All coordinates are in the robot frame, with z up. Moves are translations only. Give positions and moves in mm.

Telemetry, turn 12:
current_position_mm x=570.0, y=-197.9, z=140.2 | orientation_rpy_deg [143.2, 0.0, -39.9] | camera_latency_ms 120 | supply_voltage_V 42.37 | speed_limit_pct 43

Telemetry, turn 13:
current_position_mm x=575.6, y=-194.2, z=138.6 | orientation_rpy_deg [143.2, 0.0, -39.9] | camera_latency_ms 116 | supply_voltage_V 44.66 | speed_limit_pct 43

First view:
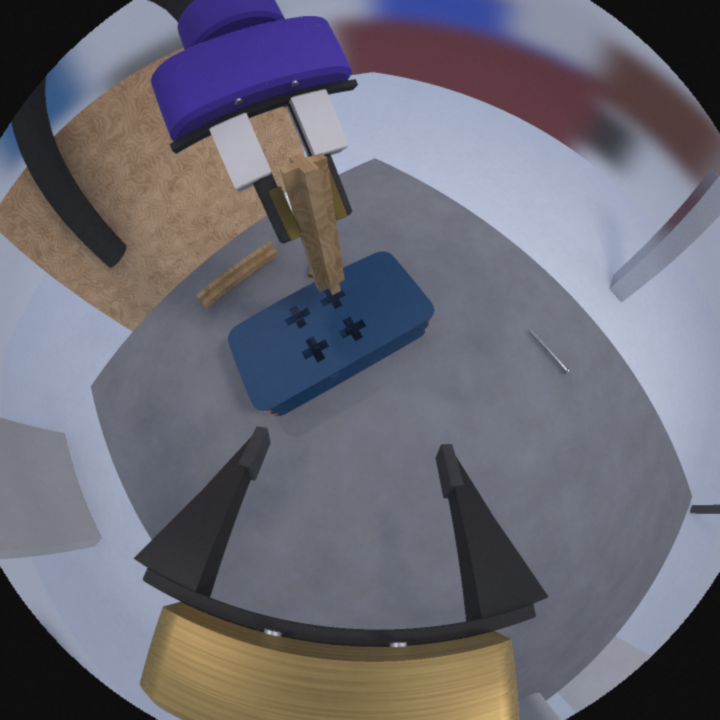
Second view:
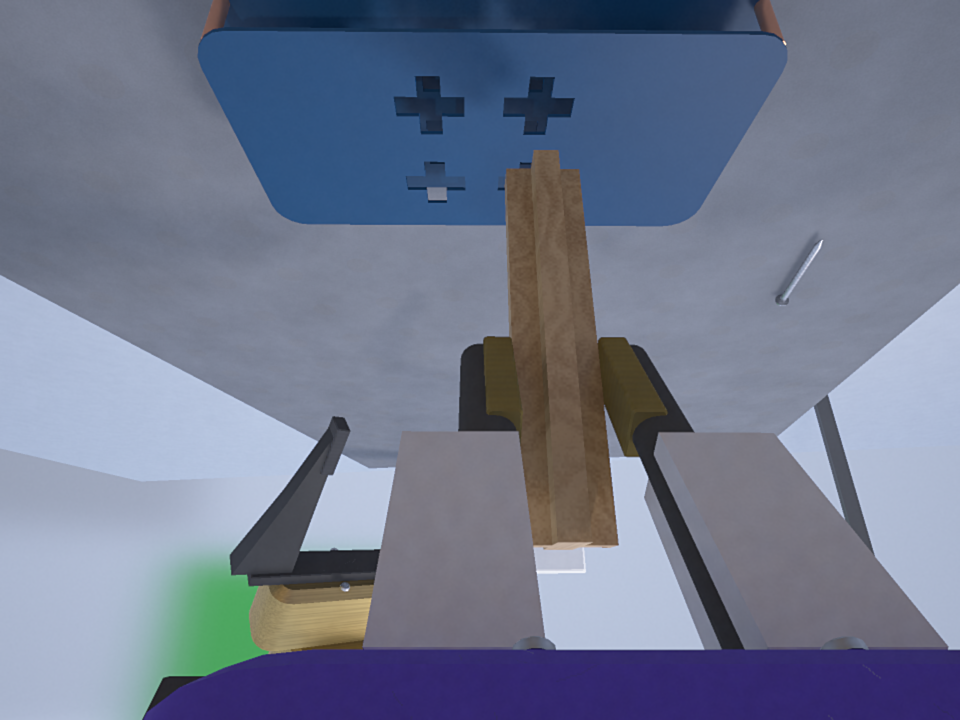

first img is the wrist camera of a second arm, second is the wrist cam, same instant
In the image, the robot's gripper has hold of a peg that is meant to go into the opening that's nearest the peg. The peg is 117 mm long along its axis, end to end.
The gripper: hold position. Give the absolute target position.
x=575.6, y=-194.2, z=138.6
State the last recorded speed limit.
43%
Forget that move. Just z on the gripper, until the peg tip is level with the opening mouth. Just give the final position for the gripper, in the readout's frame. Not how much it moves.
x=575.6, y=-194.2, z=109.3
